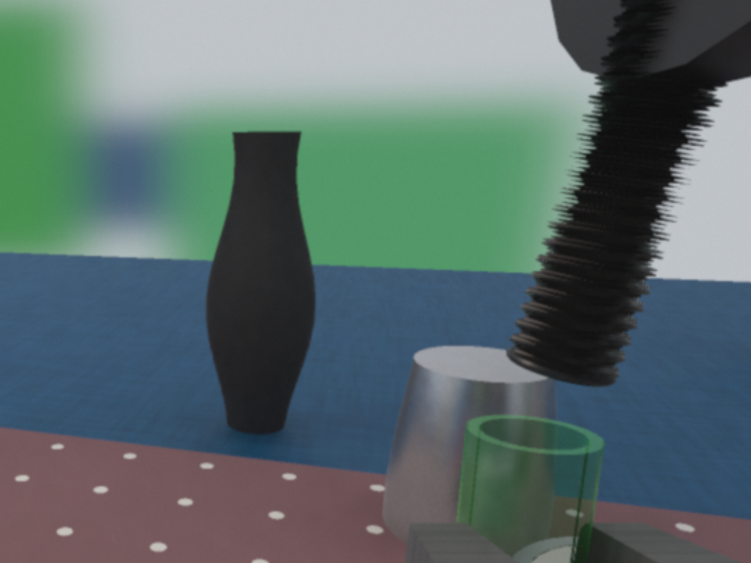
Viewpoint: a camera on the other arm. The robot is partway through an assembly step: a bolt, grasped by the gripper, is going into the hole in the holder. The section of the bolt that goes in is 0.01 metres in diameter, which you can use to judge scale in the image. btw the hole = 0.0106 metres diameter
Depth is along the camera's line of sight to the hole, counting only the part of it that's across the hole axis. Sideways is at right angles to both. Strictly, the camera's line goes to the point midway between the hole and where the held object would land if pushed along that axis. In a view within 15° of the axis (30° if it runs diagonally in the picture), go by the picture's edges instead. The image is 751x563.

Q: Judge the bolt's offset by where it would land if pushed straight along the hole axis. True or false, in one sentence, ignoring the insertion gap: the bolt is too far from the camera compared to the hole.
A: False, it is not too far from the camera.
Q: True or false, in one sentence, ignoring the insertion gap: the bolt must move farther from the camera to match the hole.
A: True, it must move farther from the camera.
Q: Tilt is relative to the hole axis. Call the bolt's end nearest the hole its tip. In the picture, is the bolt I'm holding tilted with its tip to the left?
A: Yes
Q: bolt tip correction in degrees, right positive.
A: 10
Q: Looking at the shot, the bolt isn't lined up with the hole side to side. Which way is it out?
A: Right
